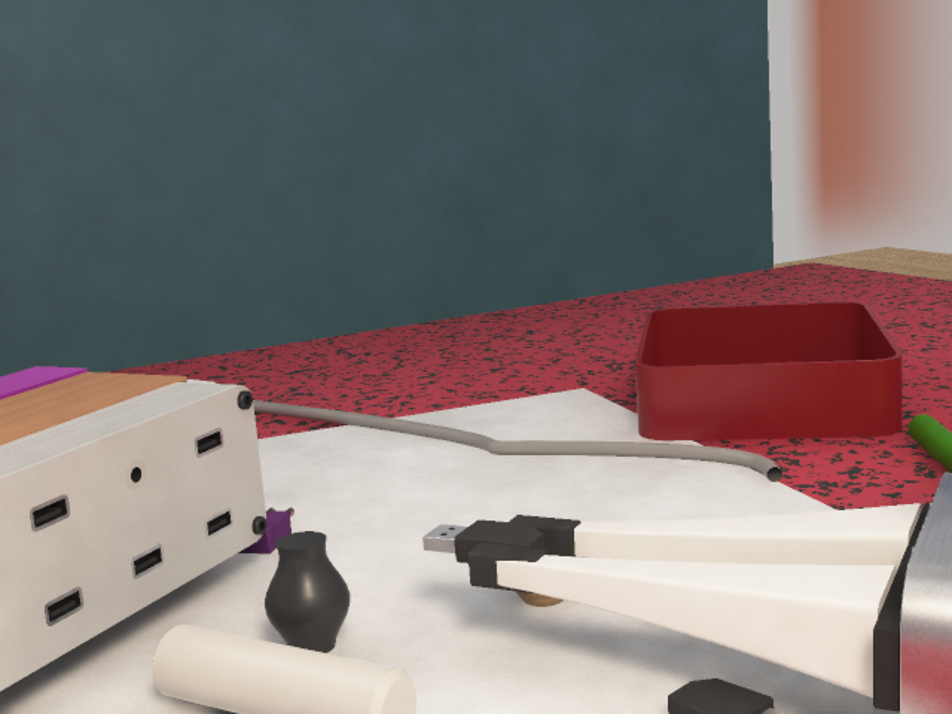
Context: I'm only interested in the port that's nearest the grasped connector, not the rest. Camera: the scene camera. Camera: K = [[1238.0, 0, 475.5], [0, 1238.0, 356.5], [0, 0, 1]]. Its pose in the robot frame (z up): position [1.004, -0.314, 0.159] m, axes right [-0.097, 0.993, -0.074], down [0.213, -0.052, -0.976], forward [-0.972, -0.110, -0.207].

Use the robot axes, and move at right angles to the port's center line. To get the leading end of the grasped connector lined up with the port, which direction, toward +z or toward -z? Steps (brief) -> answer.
Move toward the bottom of the picture ≈ 2.7 mm, along [0.37, -0.14, -0.92]
Move further from the camera ≈ 1.2 mm, along [-0.86, 0.32, -0.39]
z: 2.7 × -0.92 + 1.2 × -0.39 = -3.0 mm
=> -z
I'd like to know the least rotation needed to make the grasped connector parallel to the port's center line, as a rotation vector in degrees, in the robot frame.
[0, 0, 0]
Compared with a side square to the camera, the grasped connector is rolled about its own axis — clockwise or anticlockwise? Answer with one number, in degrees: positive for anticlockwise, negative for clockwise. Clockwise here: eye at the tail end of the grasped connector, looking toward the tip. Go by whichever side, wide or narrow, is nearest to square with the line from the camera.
22
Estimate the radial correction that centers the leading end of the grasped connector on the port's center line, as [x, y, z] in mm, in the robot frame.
[-0.1, 0.0, -2.9]
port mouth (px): [219, 523]
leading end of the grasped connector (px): [431, 537]
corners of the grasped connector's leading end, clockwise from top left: [421, 536], [440, 523], [441, 537], [423, 550]
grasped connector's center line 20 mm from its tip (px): [490, 542]
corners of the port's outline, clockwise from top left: [206, 522], [229, 510], [231, 523], [208, 535]
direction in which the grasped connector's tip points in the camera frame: [-0.89, -0.02, 0.45]
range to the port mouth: 42.8 cm
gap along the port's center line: 81.6 mm
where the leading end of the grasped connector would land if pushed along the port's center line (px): [217, 514]
